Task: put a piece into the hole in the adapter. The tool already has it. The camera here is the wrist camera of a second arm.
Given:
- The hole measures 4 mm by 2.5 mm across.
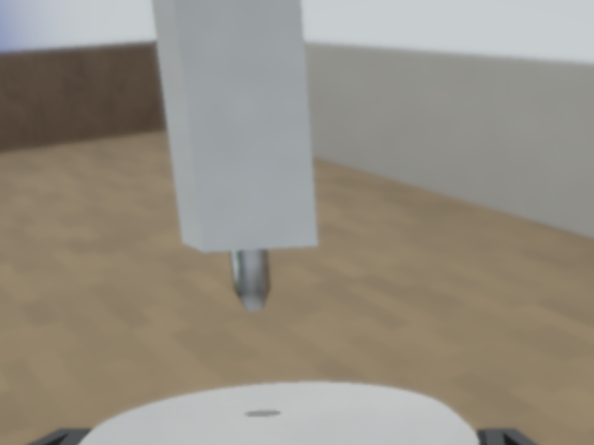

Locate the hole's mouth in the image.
(262, 413)
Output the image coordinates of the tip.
(254, 309)
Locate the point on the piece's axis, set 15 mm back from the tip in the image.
(238, 144)
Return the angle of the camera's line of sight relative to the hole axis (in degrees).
74.8°
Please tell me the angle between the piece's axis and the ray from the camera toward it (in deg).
80.0°
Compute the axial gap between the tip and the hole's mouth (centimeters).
1.09 cm
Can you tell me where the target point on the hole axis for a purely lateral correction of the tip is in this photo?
(252, 308)
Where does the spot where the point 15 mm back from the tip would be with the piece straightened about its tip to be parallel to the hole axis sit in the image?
(239, 144)
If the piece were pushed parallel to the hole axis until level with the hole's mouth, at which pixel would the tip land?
(264, 416)
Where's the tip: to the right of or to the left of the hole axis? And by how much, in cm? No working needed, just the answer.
right, 0.02 cm
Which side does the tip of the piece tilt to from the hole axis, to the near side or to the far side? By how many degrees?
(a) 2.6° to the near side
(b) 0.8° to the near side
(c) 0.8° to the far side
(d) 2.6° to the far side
d
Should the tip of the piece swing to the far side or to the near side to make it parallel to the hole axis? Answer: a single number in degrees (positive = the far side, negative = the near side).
-2.6
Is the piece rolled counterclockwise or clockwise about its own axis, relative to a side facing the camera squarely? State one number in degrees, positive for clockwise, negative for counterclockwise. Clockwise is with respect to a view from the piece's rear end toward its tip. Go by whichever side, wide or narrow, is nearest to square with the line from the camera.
-14.1
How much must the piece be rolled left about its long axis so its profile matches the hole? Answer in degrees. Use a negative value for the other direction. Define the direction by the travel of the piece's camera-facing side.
26.2
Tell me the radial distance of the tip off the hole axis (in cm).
0.10 cm
